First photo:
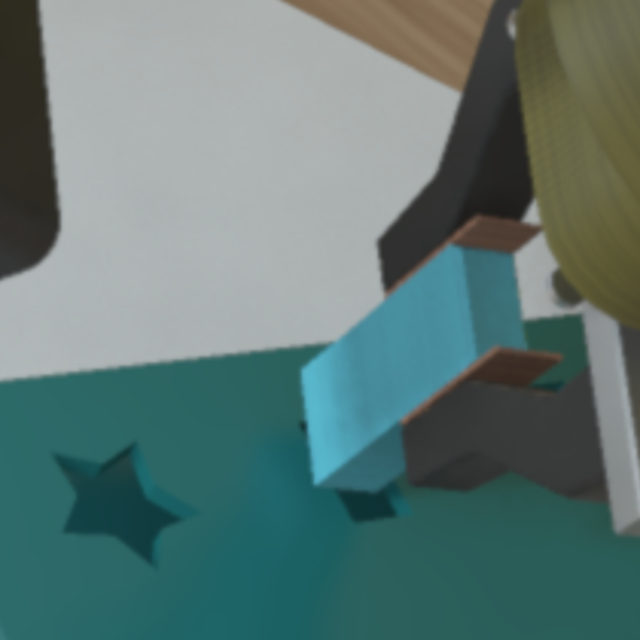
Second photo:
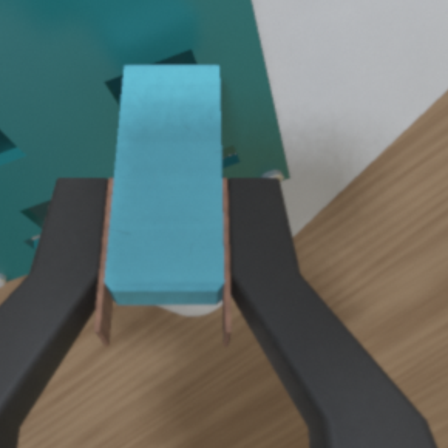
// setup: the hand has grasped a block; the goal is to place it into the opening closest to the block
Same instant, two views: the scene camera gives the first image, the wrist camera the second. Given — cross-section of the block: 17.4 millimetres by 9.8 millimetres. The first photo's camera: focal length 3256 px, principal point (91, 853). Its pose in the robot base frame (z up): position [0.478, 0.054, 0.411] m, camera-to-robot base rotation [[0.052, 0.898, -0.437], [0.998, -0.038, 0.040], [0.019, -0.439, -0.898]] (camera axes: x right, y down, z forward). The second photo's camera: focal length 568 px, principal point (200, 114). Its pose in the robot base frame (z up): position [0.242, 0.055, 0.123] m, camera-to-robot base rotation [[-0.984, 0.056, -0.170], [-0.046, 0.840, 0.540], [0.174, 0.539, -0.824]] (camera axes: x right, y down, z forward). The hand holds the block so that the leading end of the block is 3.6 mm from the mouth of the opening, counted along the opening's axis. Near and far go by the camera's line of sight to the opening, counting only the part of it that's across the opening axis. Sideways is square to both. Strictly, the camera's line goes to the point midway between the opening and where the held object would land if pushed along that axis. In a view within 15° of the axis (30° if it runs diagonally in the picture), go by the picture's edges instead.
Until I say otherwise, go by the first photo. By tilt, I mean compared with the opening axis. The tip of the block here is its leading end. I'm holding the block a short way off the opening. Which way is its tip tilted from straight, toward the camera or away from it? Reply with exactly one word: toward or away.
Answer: away

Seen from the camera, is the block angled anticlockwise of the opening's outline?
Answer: No

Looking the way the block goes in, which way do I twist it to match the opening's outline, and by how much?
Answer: Counterclockwise, 13.0°

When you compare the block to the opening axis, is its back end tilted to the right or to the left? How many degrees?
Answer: 12.1° right

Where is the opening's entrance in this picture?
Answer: (356, 468)

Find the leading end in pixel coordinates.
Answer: (334, 434)

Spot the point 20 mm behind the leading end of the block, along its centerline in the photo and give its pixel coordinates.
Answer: (408, 375)

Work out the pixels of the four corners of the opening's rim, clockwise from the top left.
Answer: (298, 422), (358, 415), (413, 514), (353, 523)

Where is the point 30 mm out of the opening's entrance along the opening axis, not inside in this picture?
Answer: (447, 327)

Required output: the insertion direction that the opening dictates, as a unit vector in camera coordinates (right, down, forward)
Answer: [-0.35, 0.54, 0.77]

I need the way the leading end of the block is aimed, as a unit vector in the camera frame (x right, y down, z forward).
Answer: [-0.43, 0.29, 0.85]

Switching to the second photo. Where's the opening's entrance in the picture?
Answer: (155, 80)

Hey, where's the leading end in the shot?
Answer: (173, 77)

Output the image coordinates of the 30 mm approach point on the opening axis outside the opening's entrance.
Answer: (195, 212)

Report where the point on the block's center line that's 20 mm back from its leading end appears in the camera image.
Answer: (170, 171)

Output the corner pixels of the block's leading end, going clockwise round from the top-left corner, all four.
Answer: (130, 64), (213, 64), (213, 89), (134, 89)

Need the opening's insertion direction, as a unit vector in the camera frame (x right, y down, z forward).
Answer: [-0.27, -0.78, 0.57]

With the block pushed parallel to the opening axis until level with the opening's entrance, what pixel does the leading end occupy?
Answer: (168, 64)

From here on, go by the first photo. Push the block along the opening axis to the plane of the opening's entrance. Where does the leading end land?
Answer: (324, 450)
